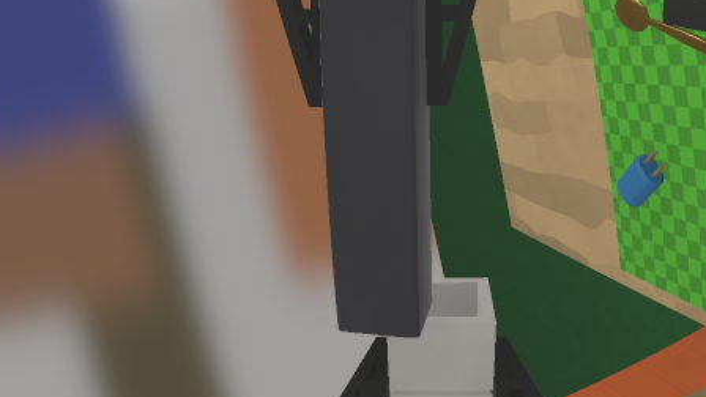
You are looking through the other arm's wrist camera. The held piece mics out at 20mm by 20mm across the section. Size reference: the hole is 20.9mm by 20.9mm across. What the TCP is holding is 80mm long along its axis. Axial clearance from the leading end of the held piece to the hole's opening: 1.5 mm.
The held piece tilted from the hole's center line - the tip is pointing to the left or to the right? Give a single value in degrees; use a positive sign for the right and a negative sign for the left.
1
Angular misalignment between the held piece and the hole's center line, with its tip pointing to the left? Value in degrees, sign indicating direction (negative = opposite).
-1
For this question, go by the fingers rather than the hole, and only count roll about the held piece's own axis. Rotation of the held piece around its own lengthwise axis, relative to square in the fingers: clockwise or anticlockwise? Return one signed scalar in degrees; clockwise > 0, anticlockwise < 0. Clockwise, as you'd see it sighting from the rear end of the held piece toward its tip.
9
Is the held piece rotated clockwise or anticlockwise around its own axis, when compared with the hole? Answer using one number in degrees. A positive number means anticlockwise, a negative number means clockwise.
-9
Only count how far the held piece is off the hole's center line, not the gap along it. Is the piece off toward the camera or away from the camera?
toward the camera
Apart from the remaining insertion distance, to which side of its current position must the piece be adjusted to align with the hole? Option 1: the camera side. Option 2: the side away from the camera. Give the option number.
2
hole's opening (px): (441, 298)
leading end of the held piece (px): (387, 314)
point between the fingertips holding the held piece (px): (379, 103)
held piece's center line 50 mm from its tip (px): (378, 116)
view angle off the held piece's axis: 60 deg
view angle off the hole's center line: 63 deg
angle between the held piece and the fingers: 0 deg
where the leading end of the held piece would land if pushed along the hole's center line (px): (387, 319)
